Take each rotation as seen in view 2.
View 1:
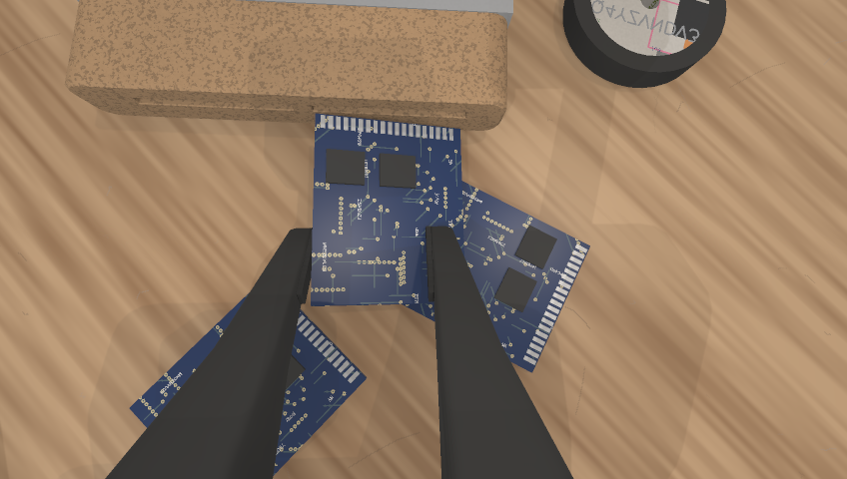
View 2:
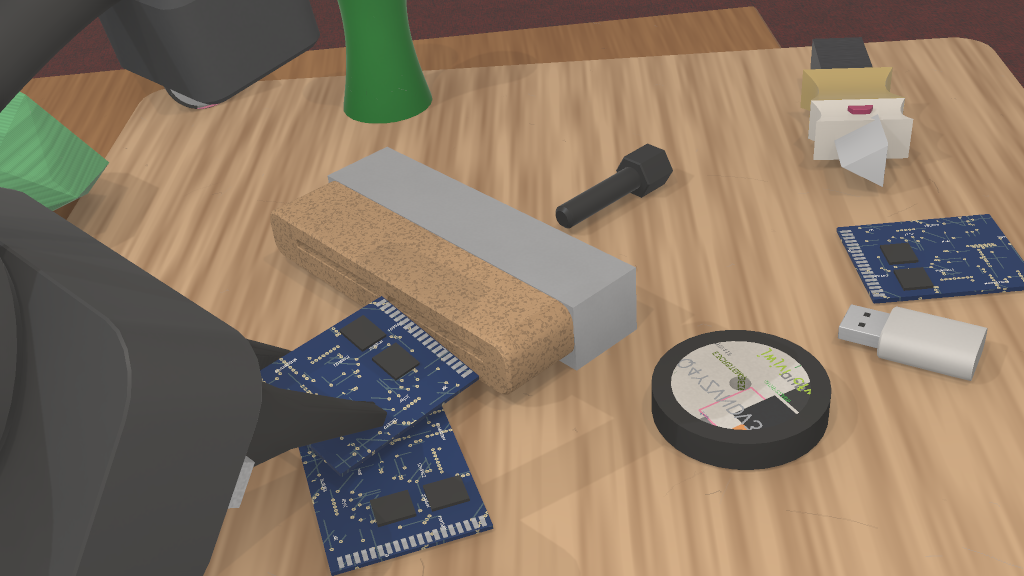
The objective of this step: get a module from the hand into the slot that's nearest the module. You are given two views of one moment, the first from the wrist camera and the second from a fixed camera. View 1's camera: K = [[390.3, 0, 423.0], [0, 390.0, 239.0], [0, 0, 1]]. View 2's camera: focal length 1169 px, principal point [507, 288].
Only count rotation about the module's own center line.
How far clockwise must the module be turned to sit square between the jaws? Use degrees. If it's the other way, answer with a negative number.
-14.4
